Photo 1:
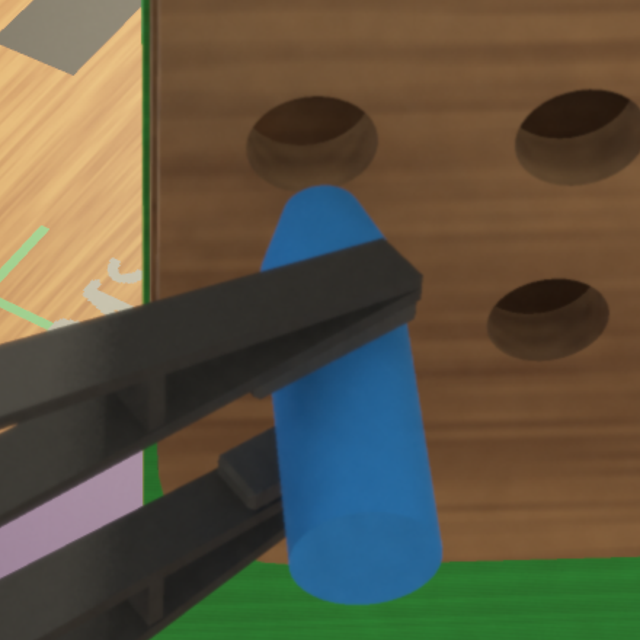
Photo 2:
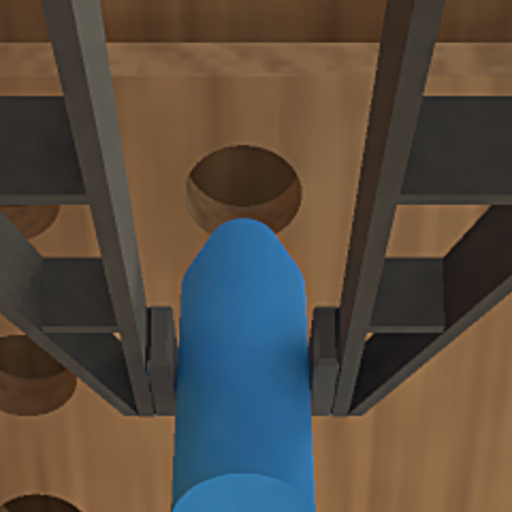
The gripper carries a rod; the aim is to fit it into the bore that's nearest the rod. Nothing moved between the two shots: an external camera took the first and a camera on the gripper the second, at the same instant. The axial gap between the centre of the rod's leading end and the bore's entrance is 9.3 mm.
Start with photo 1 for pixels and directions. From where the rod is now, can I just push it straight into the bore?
Yes. It's lined up and straight, so slide it straight in.
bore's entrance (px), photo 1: (312, 145)
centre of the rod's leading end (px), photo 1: (321, 213)
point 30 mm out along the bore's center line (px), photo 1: (342, 381)
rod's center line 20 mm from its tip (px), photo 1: (342, 375)
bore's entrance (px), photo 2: (243, 194)
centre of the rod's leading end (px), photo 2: (243, 246)
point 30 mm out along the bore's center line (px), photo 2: (243, 378)
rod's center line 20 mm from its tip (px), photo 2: (243, 373)
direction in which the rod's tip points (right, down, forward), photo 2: [0.00, -0.65, 0.76]
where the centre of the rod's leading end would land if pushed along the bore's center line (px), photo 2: (243, 195)
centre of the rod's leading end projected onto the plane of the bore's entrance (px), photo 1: (312, 145)
